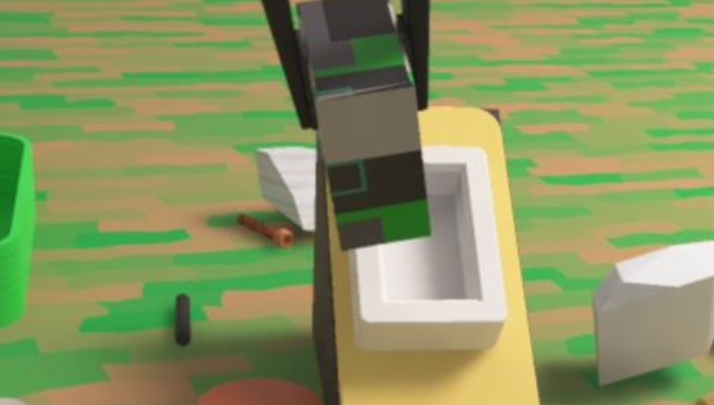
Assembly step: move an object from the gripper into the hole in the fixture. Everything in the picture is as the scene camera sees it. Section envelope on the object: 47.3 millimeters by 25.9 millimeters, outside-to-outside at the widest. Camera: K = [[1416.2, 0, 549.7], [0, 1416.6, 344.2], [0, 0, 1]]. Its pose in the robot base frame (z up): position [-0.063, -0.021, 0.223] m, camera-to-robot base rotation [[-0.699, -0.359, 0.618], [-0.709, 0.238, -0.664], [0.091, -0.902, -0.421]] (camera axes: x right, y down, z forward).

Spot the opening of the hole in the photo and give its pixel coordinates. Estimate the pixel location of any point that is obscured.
(425, 230)
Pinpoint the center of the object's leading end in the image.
(374, 194)
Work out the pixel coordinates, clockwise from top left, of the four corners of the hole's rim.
(377, 166), (460, 168), (476, 296), (388, 297)
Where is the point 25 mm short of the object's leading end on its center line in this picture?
(364, 125)
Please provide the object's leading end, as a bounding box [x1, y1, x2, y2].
[324, 141, 428, 251]
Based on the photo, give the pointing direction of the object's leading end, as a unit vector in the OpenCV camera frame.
[0.02, 0.70, 0.72]
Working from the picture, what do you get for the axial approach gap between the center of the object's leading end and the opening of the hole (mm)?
21.0
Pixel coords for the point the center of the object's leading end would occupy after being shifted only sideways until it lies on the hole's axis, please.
(434, 191)
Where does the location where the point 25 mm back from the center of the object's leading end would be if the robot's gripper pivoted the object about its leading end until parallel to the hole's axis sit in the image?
(383, 142)
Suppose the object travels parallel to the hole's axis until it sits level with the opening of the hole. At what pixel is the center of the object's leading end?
(368, 233)
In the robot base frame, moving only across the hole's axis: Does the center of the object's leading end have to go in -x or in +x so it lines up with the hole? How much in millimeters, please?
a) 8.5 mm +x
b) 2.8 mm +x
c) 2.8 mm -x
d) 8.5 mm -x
d
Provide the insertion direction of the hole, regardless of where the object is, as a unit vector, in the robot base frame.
[0.49, -0.30, -0.82]
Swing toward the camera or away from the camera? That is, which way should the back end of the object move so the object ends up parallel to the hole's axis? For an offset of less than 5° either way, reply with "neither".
Toward
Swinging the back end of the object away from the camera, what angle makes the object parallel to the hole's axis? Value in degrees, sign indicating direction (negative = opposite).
-13
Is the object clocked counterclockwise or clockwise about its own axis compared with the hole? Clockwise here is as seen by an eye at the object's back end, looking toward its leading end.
Counterclockwise
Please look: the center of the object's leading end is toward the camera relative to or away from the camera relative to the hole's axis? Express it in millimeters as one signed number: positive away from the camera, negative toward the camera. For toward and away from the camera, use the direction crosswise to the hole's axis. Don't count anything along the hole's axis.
-5.5
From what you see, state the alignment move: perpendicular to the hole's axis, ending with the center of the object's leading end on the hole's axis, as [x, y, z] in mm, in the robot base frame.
[-8.5, -15.9, 0.8]
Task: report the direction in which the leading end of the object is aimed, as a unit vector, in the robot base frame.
[0.18, -0.33, -0.93]
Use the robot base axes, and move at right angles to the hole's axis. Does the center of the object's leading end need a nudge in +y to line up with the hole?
No
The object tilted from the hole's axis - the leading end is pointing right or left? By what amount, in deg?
14° right
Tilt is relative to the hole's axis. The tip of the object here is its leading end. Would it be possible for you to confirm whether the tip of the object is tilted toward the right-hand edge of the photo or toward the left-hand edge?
It is tilted toward the right-hand edge.
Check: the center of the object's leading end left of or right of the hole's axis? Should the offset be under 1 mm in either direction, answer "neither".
Left
